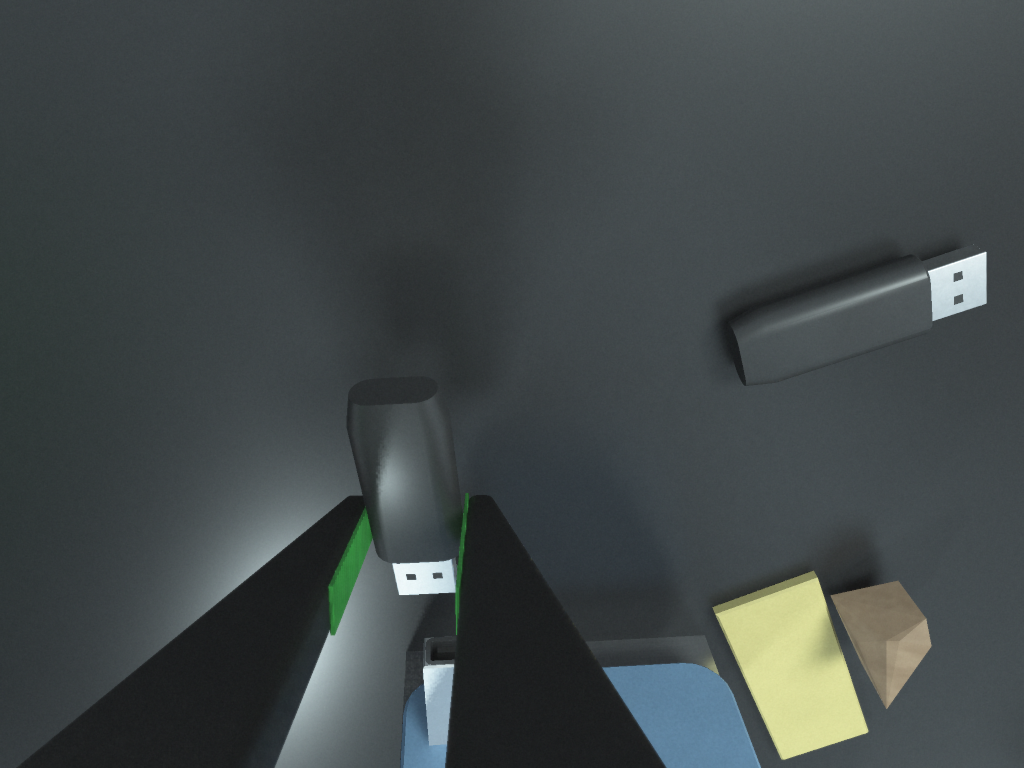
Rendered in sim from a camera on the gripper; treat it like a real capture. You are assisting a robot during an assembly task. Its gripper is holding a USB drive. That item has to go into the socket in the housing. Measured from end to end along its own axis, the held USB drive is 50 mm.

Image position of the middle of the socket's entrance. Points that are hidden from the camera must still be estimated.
(459, 649)

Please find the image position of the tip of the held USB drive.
(428, 585)

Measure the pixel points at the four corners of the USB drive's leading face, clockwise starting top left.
(400, 578), (458, 575), (457, 593), (398, 596)

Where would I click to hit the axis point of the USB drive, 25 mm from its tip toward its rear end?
(412, 498)

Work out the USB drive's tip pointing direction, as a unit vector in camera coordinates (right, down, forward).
[0.05, 0.81, 0.59]

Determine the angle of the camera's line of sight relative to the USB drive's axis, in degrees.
40

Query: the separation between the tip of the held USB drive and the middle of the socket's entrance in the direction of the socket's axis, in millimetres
17

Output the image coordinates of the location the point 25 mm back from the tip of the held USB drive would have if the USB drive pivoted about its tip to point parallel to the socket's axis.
(422, 490)

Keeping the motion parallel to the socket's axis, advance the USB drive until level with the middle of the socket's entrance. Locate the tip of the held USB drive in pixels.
(432, 641)

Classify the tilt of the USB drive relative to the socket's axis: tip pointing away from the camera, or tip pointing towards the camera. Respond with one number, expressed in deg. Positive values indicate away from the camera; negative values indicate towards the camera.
5

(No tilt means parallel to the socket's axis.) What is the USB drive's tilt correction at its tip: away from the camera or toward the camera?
The tip needs 5° toward the camera.

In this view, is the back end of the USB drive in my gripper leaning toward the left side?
Yes

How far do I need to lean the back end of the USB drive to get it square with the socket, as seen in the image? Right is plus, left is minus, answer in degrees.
4°

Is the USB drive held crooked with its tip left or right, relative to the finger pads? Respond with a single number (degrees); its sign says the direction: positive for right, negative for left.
4

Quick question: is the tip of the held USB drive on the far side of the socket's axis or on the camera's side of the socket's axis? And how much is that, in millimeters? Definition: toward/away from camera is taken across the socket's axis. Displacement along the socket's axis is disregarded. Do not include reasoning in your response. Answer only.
3 mm to the far side

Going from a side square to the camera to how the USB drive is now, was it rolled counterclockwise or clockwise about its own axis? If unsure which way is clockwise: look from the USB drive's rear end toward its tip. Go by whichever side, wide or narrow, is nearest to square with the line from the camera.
Clockwise

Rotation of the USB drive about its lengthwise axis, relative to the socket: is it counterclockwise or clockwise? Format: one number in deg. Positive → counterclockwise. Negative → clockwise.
-3
